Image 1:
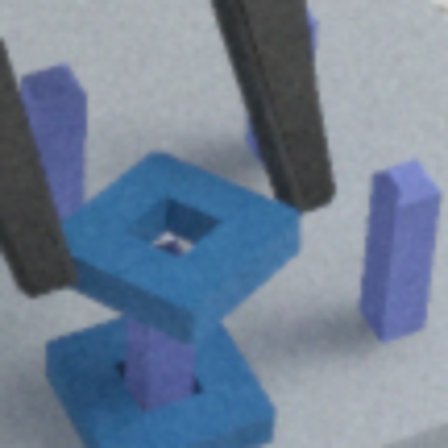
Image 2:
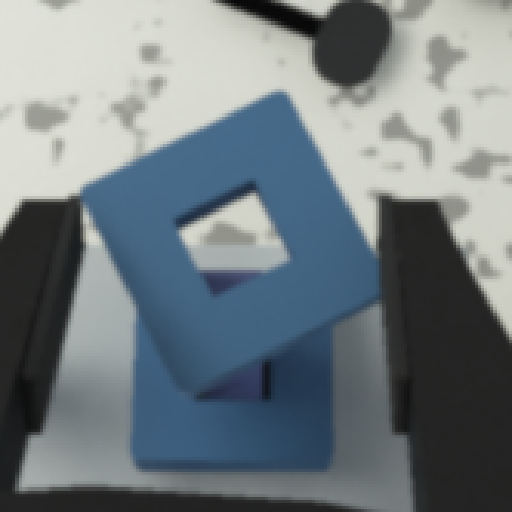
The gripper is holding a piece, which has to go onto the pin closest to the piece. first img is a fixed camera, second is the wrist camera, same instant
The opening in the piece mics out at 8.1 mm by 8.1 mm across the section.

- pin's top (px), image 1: [164, 256]
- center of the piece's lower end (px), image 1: [173, 264]
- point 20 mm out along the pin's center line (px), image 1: [169, 132]
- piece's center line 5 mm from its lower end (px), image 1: [172, 228]
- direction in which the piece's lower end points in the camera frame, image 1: [0.03, 0.87, 0.49]
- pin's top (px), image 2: [229, 295]
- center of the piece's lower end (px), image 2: [235, 249]
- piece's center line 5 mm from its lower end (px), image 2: [233, 238]
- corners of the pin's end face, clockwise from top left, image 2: [210, 277], [249, 277], [248, 313], [209, 313]
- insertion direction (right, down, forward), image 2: [-0.02, 0.39, 0.92]
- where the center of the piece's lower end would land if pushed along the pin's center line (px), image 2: [236, 259]
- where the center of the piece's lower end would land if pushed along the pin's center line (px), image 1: [172, 280]
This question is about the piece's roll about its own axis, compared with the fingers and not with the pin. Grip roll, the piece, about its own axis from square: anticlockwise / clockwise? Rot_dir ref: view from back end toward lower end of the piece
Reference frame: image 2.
anticlockwise
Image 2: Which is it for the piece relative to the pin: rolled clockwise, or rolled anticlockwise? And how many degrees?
27° anticlockwise
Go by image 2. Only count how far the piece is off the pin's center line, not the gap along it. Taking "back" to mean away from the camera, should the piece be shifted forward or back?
forward
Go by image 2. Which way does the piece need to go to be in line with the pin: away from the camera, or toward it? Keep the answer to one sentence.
It needs to go toward the camera.
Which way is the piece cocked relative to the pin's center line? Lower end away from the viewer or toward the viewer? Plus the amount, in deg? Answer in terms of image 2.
10° away
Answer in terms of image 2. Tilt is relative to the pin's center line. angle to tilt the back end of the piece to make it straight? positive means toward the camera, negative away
-10°
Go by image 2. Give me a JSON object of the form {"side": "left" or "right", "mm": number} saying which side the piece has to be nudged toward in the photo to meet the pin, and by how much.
{"side": "left", "mm": 0.8}
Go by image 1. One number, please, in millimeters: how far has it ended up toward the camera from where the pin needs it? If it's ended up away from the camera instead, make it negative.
+3.5 mm
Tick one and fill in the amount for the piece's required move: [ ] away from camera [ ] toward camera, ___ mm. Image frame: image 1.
Away from camera, 3.5 mm
